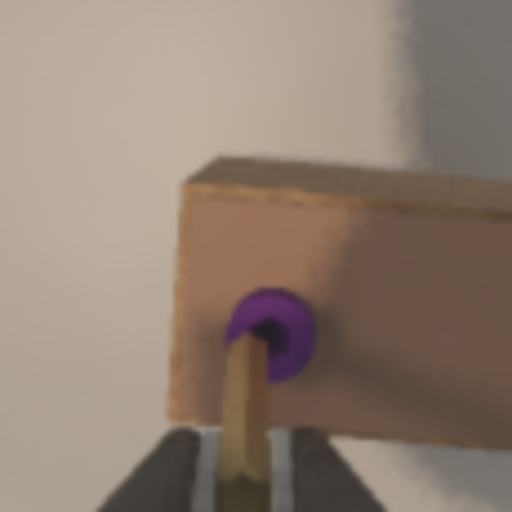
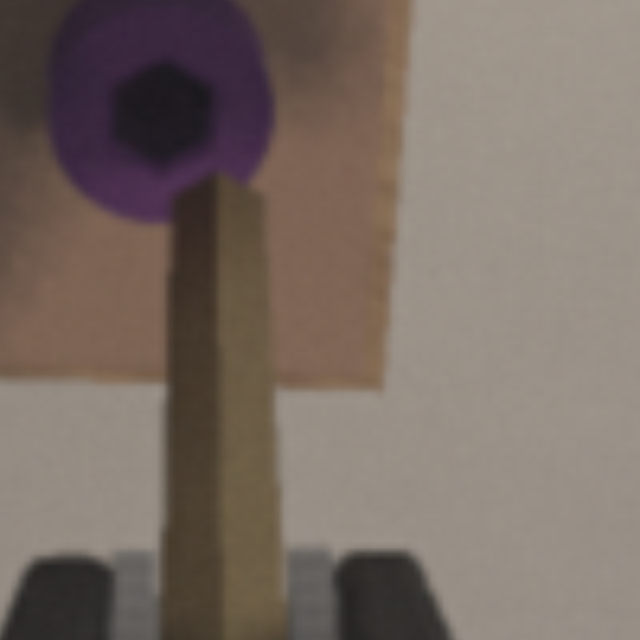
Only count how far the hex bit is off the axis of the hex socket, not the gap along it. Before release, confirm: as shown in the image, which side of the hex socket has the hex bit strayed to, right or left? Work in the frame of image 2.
Right

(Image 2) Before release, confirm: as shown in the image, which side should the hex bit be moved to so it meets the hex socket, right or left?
Left

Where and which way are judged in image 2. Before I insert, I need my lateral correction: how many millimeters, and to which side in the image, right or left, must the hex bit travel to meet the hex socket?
3 mm, left

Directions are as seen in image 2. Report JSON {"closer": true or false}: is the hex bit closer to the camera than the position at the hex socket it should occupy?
{"closer": false}

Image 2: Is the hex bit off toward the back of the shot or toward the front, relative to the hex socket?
Toward the back

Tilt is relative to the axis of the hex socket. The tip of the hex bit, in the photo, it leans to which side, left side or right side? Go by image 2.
right

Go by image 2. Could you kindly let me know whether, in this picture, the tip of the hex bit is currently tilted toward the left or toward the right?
The tip is tilted toward the right.
